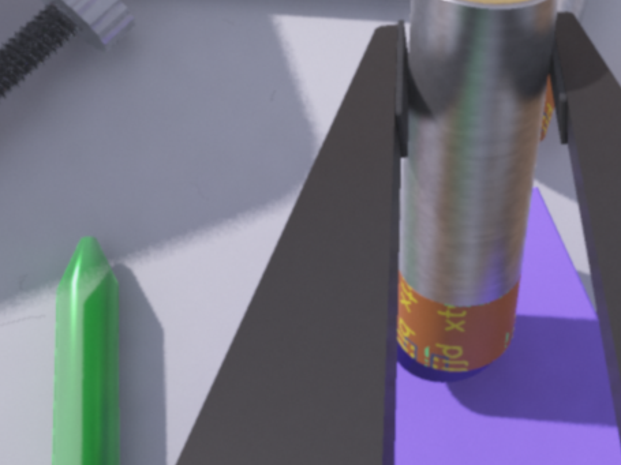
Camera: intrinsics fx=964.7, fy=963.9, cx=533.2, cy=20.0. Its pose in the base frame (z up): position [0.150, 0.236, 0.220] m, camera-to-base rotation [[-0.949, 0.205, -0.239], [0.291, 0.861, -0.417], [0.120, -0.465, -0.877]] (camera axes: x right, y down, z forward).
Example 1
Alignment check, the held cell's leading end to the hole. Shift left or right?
left
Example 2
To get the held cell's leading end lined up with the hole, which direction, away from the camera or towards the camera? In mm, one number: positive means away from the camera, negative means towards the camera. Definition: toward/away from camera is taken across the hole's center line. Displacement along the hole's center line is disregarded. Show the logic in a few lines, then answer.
Tip at (454, 325), hole at (448, 330)
Gap along the axis ≈ 8.5 mm
Pushed straight in, it lands at (458, 354)
Its miss has a component of 25.1 px towards the camera
Scale that way ≈ 4.63 px/mm
Offset = 25.1 / 4.63 = 5.4 mm
=> 5.4
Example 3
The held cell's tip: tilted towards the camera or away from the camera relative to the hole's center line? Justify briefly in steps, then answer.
Tip at (454, 325)
50 mm back along its center line: (476, 88)
If it were straight, that would be at (429, 112)
The difference has a component of 21.3 px away from the camera
At about 4.39 px/mm, that's 21.3 / 4.39 = 4.9 mm
Its back end leans asin(4.9 / 50) = 6° that way, so its tip points towards the camera
=> towards
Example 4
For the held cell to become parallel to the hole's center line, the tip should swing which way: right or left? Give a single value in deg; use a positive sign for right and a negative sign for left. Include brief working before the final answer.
Tip at (454, 325)
50 mm back along its center line: (476, 88)
If it were straight, that would be at (429, 112)
The difference has a component of 50.9 px right
At about 6.76 px/mm, that's 50.9 / 6.76 = 7.5 mm
Its back end leans asin(7.5 / 50) = 9° that way, so its tip points left
=> 9
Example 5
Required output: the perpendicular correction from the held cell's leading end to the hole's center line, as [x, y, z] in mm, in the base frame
[0.4, -4.9, -2.5]
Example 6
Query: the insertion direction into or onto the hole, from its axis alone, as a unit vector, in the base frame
[0.00, 0.46, -0.89]
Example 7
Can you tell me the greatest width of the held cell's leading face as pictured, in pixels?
119
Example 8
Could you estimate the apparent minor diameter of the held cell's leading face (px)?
91
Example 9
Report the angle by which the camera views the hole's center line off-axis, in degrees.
37
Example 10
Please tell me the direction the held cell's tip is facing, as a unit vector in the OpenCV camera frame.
[-0.11, 0.87, 0.48]
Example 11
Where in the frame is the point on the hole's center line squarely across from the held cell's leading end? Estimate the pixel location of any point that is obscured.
(444, 301)
